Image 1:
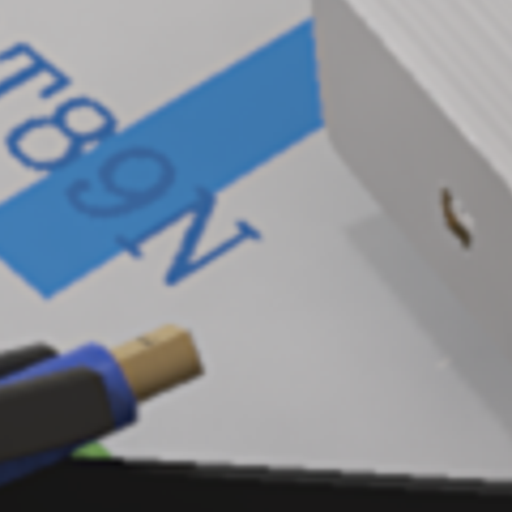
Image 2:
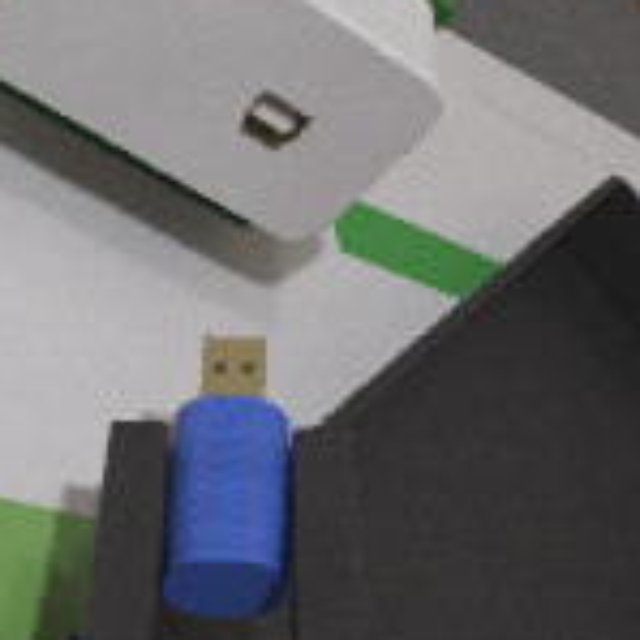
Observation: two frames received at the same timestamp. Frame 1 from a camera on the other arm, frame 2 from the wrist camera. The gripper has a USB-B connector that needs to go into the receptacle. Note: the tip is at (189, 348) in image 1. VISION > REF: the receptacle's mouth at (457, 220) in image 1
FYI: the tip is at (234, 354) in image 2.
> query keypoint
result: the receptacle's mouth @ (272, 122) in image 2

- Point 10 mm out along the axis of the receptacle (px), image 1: (401, 245)
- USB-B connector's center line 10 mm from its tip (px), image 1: (129, 375)
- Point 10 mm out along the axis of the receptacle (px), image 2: (272, 165)
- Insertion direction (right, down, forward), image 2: [0.01, -0.77, 0.64]
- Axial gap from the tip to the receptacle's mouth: 45.4 mm
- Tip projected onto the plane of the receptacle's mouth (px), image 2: (242, 135)
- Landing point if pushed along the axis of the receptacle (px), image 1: (450, 233)

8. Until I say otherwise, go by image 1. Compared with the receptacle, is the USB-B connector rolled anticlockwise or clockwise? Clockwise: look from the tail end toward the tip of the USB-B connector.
Anticlockwise

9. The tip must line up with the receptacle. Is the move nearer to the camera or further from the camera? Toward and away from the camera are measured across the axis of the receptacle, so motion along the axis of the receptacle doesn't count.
Nearer

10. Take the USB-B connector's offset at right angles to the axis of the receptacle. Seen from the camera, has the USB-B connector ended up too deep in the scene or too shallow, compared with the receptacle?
Too deep
